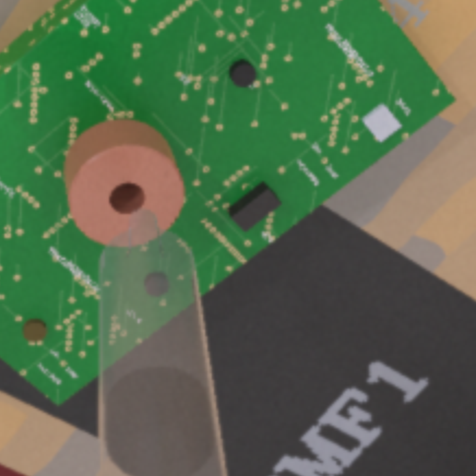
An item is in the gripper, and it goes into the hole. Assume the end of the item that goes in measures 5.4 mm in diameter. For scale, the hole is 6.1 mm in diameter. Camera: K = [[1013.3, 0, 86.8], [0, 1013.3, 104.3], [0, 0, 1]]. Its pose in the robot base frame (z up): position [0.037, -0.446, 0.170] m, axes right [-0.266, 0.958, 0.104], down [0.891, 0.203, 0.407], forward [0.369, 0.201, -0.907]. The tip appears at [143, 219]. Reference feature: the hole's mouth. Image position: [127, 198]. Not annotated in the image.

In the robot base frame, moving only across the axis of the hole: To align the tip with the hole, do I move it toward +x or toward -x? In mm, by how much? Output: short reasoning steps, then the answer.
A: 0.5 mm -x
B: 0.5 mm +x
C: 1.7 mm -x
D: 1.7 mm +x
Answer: Move to the right ≈ -1.5 mm, along [-0.51, 0.86, 0.00]
Move away from the viewer ≈ 1.1 mm, along [0.86, 0.51, 0.00]
x: -1.5 × -0.51 + 1.1 × 0.86 = 1.7 mm
Answer: D
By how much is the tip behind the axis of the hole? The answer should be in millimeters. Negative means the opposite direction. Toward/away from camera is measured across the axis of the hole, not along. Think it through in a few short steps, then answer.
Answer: Tip at [143, 219], hole at [127, 198]
Gap along the axis ≈ 9.6 mm
Pushed straight in, it lands at [134, 190]
Its miss has a component of 5.5 px toward the viewer
Scale that way ≈ 5.12 px/mm
Offset = 5.5 / 5.12 = 1.1 mm
Answer: -1.1
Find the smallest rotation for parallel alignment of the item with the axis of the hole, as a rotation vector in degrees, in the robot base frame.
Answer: [-5, -4, 0]
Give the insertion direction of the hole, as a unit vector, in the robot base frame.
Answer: [0.00, 0.00, -1.00]
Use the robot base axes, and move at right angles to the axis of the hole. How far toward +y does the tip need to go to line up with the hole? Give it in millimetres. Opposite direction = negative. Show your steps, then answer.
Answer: Move to the right ≈ -1.5 mm, along [-0.51, 0.86, 0.00]
Move away from the viewer ≈ 1.1 mm, along [0.86, 0.51, 0.00]
y: -1.5 × 0.86 + 1.1 × 0.51 = -0.7 mm
Answer: -0.7
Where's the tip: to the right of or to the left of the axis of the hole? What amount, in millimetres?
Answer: 1.5 mm right
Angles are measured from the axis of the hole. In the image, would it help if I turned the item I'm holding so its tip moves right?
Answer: No
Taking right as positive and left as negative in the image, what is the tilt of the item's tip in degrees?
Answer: 7°
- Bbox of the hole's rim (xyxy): [109, 182, 145, 214]
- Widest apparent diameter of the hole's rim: 36 px
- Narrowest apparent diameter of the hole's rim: 31 px
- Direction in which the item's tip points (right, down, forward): [0.01, -0.45, 0.89]
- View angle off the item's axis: 33°
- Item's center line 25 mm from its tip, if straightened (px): [171, 312]
